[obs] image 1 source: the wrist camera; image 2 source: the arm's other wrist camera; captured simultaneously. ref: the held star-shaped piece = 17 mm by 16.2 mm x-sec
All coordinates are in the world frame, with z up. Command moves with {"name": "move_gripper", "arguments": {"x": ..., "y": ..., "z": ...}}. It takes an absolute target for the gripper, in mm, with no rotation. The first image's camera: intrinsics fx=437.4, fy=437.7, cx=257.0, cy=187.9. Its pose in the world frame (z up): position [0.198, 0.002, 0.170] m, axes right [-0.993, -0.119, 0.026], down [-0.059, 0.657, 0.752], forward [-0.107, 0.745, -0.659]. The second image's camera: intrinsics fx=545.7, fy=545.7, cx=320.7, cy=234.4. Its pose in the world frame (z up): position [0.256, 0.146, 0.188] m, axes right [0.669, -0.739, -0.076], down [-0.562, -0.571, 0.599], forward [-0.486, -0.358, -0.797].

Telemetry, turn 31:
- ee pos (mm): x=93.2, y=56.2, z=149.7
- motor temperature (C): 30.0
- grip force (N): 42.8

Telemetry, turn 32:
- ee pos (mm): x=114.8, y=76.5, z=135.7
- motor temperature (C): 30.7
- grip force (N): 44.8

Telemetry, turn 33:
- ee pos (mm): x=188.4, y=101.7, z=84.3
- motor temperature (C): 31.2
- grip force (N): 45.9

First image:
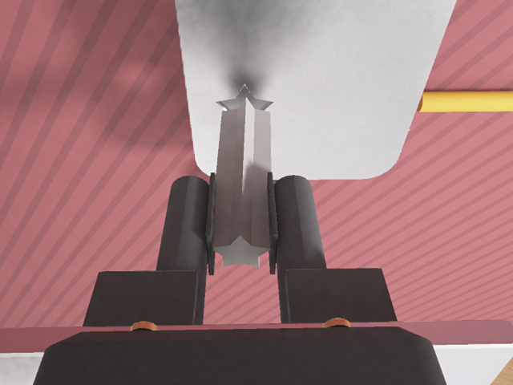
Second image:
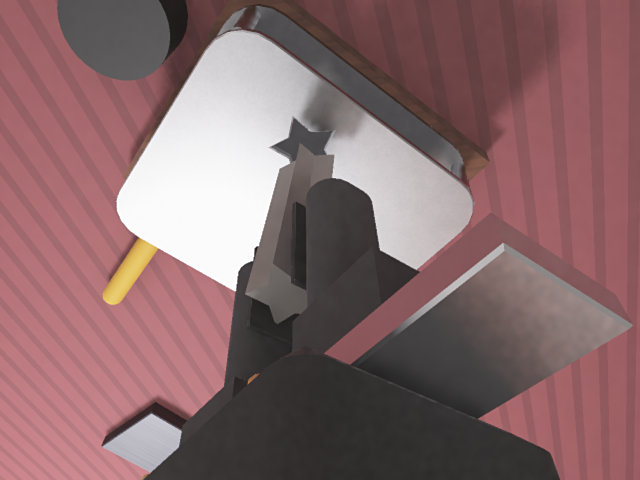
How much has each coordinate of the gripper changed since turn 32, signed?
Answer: x=73.6, y=25.2, z=-51.4

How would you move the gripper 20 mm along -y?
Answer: {"name": "move_gripper", "arguments": {"x": 188.4, "y": 81.7, "z": 84.3}}

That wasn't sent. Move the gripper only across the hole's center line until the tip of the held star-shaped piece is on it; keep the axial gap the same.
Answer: {"name": "move_gripper", "arguments": {"x": 188.6, "y": 104.8, "z": 84.3}}
